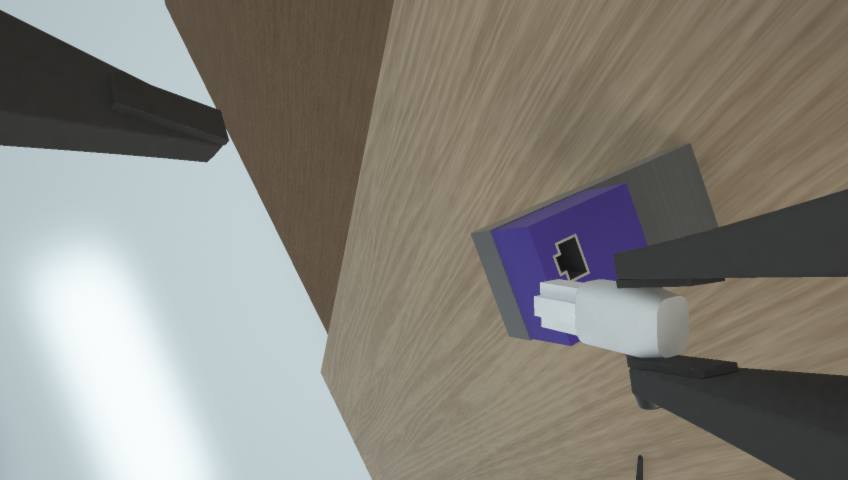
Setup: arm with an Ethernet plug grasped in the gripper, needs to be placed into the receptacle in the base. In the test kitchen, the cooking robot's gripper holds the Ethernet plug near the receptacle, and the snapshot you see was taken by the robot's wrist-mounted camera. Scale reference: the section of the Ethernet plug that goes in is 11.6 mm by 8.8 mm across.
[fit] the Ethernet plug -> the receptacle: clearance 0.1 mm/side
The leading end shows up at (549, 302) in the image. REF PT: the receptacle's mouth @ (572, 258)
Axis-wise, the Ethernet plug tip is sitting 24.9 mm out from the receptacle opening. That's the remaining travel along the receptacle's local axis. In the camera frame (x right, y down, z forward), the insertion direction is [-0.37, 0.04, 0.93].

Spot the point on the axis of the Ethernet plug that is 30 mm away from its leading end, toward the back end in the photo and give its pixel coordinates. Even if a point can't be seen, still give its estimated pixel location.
(643, 320)
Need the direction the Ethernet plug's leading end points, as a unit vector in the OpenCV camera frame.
[-0.52, -0.05, 0.85]
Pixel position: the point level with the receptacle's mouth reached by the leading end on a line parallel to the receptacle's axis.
(503, 299)
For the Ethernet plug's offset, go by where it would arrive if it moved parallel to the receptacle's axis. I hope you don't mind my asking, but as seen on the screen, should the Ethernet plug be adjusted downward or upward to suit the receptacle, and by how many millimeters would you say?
Upward, 12.6 mm
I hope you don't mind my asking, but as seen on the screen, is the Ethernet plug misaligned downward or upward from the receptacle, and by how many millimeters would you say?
Downward, 12.6 mm
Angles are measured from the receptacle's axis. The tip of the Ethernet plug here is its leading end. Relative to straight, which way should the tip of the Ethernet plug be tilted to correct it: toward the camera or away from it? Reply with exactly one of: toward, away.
away
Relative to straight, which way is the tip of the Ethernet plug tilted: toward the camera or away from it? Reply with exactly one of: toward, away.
toward
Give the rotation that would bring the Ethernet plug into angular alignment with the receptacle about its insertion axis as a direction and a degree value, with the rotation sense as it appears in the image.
anticlockwise 16 deg
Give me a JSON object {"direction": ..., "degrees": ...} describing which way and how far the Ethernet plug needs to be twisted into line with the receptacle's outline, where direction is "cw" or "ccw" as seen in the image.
{"direction": "ccw", "degrees": 16}
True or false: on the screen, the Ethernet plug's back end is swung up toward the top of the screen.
False
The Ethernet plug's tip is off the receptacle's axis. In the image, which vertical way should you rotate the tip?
Down
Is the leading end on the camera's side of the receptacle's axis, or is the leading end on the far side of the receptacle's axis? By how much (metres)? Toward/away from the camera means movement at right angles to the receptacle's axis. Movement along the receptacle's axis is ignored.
camera's side, 0.0241 m
